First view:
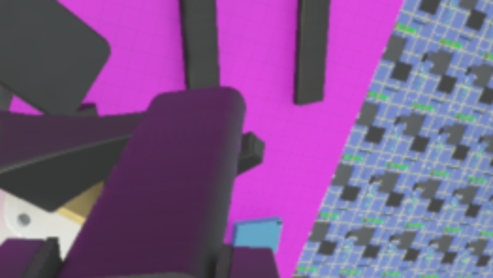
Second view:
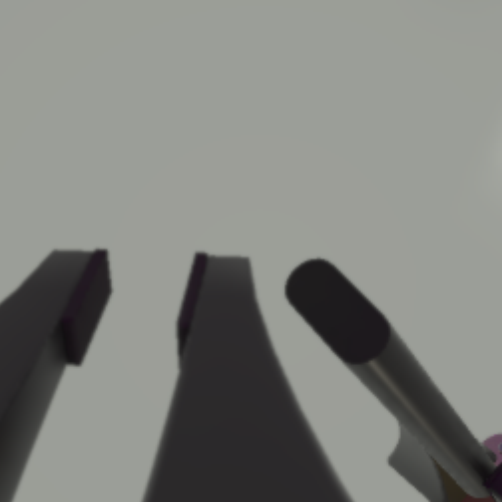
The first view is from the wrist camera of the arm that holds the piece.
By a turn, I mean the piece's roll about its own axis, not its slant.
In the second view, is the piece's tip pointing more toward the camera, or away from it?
Toward

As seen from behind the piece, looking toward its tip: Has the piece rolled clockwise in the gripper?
No

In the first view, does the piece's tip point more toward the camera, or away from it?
Away

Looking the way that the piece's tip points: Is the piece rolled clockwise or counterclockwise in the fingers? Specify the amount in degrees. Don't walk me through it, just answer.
Counterclockwise, 7°

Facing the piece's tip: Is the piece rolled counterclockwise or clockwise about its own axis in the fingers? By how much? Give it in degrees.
Clockwise, 7°
